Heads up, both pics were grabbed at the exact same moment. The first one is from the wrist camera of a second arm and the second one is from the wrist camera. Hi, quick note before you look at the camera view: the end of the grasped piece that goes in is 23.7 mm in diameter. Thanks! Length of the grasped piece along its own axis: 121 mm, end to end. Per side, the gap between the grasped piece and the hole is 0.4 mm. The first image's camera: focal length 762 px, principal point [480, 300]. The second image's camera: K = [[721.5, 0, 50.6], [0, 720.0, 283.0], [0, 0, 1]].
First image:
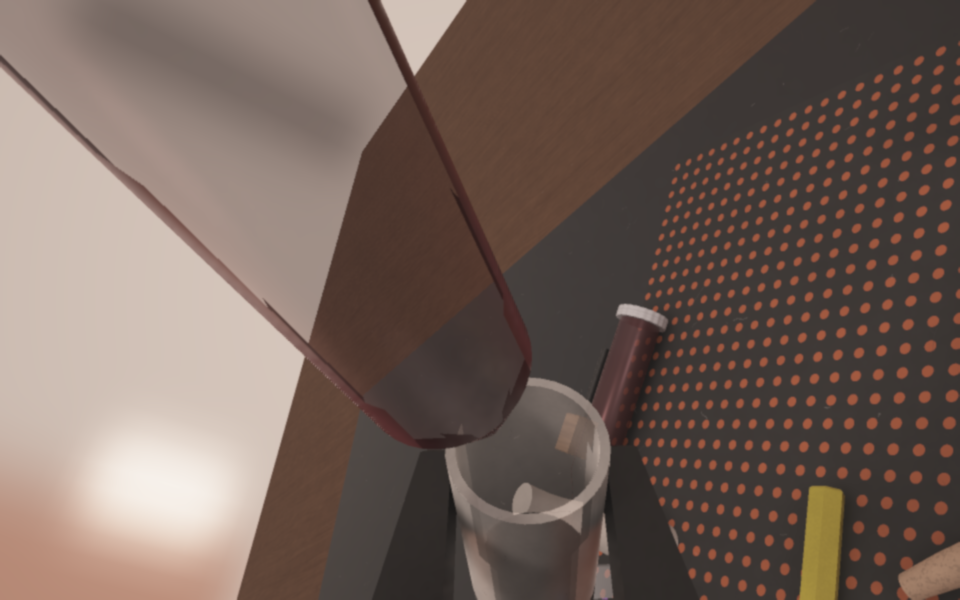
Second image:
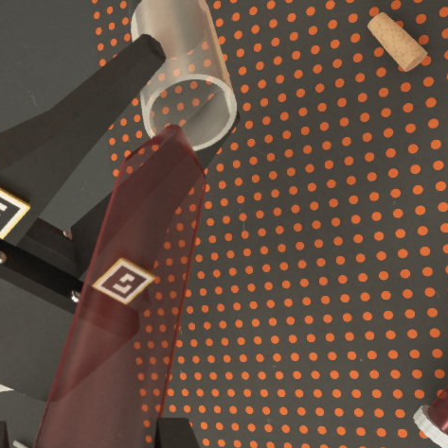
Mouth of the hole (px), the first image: [527, 445]
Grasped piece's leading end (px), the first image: [484, 420]
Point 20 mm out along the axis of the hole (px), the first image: [523, 378]
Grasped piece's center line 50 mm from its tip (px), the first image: [362, 246]
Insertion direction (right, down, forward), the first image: [0.07, 0.65, 0.76]
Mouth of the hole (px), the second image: [189, 114]
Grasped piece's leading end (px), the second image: [173, 132]
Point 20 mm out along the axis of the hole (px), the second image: [198, 155]
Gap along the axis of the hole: 12 mm
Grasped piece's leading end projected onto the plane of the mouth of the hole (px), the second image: [169, 108]
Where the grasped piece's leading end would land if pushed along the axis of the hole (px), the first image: [489, 458]

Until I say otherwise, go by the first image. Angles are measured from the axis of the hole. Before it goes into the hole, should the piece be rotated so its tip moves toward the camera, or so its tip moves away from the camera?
It should be rotated so its tip moves toward the camera.

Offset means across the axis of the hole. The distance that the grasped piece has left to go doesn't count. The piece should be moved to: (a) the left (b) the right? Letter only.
b

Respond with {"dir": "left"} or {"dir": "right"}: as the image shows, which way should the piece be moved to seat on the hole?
{"dir": "right"}

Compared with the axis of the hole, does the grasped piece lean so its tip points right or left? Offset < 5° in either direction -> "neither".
Right

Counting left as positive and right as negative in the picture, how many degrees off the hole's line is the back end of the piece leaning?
11°

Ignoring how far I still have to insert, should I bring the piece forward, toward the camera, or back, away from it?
I should bring it back.
